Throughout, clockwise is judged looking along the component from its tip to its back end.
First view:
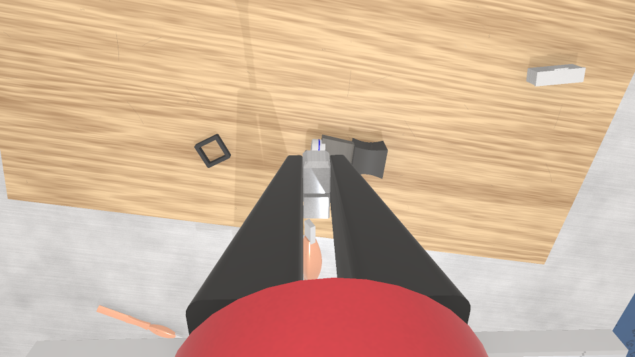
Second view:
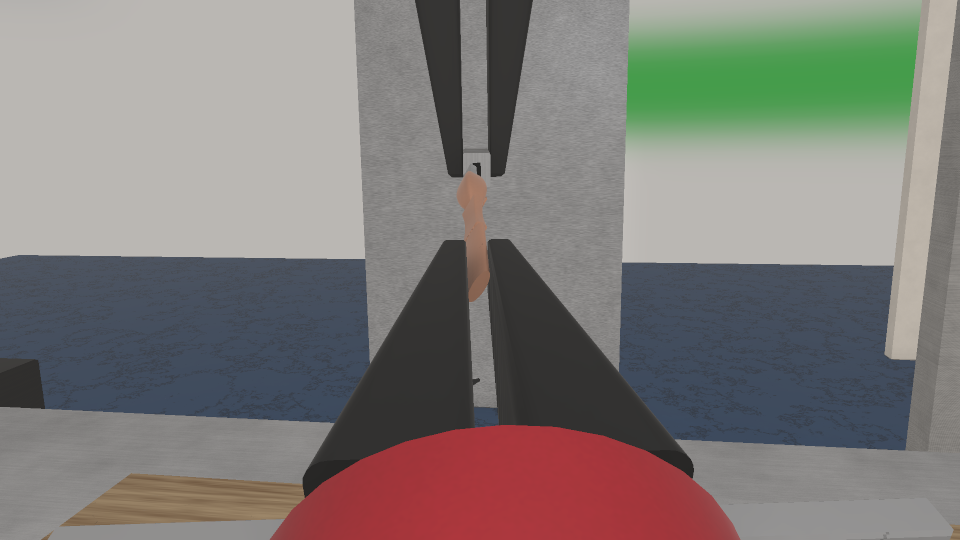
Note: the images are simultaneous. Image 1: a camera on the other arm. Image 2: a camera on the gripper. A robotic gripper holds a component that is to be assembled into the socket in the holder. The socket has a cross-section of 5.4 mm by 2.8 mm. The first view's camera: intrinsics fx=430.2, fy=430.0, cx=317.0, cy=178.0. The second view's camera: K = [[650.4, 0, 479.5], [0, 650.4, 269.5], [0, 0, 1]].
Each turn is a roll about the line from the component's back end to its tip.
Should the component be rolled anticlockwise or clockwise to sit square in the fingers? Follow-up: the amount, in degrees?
clockwise, 29°

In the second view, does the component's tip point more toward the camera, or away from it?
away

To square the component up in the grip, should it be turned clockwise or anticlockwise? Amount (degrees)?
clockwise, 29°
